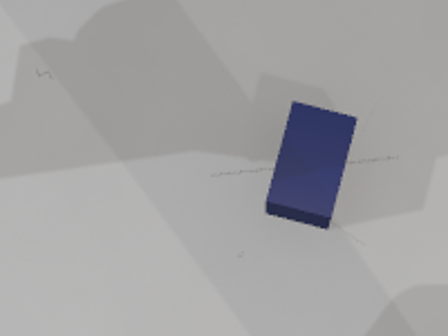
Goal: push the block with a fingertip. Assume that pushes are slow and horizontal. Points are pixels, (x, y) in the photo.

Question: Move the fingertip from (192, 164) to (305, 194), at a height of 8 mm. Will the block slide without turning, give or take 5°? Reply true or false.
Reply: false
